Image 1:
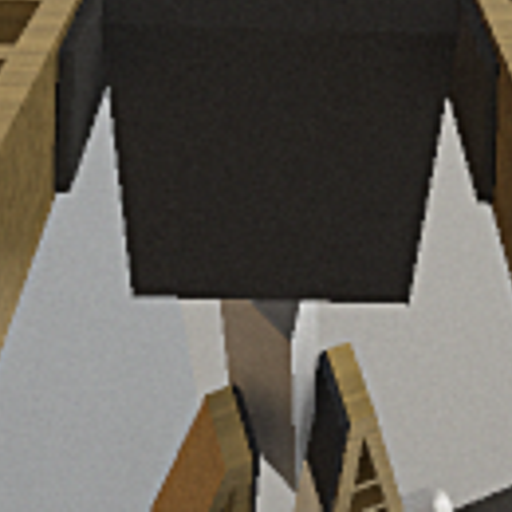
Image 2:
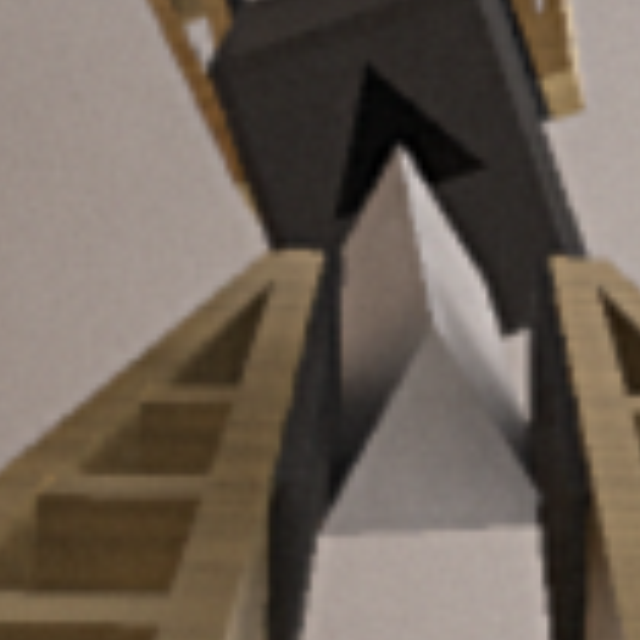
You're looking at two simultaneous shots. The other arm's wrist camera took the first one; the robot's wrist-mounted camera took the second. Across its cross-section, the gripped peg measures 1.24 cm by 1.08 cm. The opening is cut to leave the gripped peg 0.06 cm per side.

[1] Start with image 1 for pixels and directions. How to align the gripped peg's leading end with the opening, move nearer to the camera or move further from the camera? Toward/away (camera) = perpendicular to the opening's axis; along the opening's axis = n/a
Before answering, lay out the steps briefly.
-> Tip at (274, 281), opening at (277, 184)
Gap along the axis ≈ 27.4 mm
Pushed straight in, it lands at (278, 168)
Its miss has a component of 15.4 px further from the camera
Scale that way ≈ 9.32 px/mm
Offset = 15.4 / 9.32 = 1.7 mm
Answer: nearer
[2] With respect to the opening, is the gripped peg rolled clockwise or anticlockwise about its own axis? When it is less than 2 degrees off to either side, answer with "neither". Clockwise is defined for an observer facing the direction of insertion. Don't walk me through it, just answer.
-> clockwise
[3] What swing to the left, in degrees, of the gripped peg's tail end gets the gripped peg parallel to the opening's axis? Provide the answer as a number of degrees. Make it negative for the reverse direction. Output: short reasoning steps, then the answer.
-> Tip at (274, 281)
50 mm back along its center line: (282, 435)
If it were straight, that would be at (268, 435)
The difference has a component of 14.0 px to the right
At about 7.07 px/mm, that's 14.0 / 7.07 = 2.0 mm
Its tail end leans asin(2.0 / 50) = 2° that way, so its tip points to the left
Answer: 2
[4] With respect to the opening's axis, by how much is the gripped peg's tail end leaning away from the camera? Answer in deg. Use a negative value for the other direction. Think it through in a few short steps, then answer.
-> Tip at (274, 281)
50 mm back along its center line: (282, 435)
If it were straight, that would be at (268, 435)
The difference has a component of 0.1 px further from the camera
At about 7.94 px/mm, that's 0.1 / 7.94 = 0.0 mm
Its tail end leans asin(0.0 / 50) = 0° that way
Answer: 0
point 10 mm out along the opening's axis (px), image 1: (275, 227)
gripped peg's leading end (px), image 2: (401, 240)
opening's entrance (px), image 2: (395, 149)
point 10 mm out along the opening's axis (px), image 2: (395, 172)
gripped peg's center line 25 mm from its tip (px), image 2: (415, 327)
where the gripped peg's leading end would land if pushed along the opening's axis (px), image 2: (402, 167)
